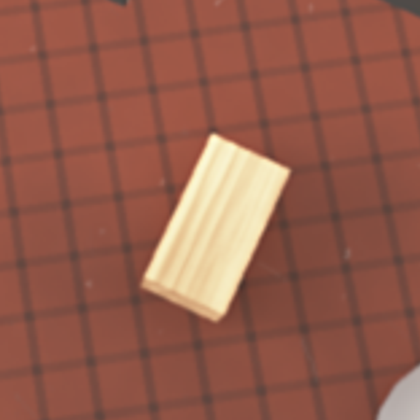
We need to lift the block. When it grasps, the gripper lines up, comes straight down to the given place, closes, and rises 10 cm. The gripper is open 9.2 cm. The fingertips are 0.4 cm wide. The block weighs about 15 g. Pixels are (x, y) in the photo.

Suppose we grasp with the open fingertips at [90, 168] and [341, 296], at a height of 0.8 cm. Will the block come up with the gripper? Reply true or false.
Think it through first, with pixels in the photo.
Way in: clear.
The fingers overlap it by 0.9 cm from their tips.
Width at the pads: 2.6 cm
Once gripped, the pads press on it head-on.
Weight: about 15 g
Center of mass: [214, 228], 0.1 cm horizontally from the middle of where it's gripped
The pads can hold that.
Answer: true
